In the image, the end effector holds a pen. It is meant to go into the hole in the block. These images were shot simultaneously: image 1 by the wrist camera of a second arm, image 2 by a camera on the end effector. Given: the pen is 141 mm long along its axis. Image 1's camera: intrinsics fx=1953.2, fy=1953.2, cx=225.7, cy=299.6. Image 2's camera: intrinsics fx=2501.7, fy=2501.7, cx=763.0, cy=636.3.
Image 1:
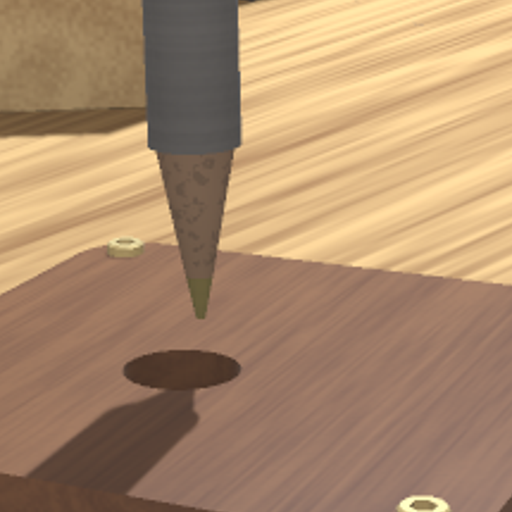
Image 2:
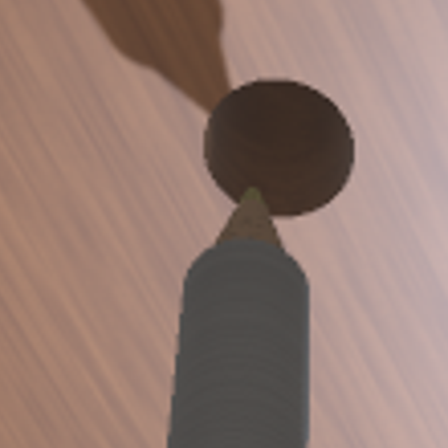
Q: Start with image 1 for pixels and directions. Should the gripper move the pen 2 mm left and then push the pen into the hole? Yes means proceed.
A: Yes. It's already straight, so go ahead.
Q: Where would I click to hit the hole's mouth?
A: [181, 369]
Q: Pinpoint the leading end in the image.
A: [200, 317]
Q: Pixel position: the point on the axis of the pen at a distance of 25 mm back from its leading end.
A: [193, 86]
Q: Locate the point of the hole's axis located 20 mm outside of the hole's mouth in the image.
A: [177, 190]
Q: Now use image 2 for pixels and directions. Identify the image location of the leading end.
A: [252, 191]
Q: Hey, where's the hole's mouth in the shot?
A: [279, 149]
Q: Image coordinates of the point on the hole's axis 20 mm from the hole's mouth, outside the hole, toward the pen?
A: [269, 253]
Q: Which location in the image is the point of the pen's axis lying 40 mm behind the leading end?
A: [239, 432]
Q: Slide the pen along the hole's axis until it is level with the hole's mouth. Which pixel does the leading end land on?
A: [256, 161]
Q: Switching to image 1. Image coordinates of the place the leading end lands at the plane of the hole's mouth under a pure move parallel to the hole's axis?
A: [201, 371]
